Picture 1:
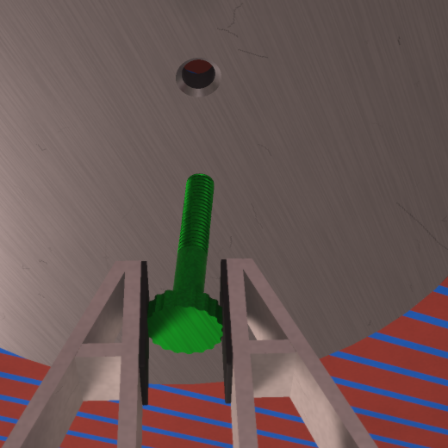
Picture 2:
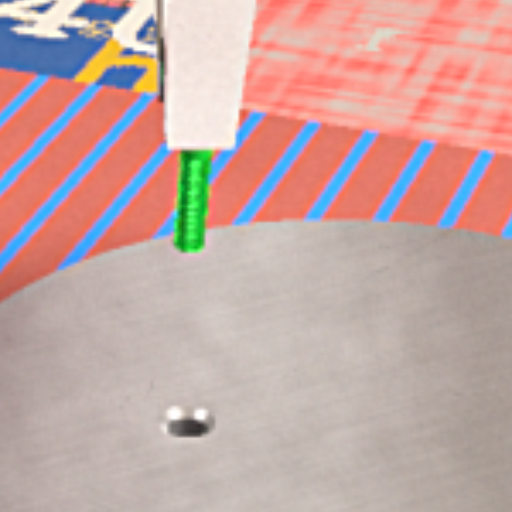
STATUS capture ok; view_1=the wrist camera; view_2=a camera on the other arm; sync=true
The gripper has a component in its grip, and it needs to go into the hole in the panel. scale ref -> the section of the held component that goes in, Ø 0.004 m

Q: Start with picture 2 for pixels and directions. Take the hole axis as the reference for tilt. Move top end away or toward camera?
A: away
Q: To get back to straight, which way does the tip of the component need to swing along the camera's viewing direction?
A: Toward the camera
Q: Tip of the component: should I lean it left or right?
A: Right.
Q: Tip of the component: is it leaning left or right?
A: Left.
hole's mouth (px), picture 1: (198, 77)
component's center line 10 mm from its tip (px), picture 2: (194, 175)
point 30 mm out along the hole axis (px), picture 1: (204, 207)
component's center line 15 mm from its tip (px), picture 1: (191, 264)
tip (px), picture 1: (200, 183)
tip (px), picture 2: (188, 245)
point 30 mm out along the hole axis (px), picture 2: (193, 211)
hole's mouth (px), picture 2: (187, 422)
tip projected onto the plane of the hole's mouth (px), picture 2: (183, 423)
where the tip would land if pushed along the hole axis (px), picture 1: (196, 74)
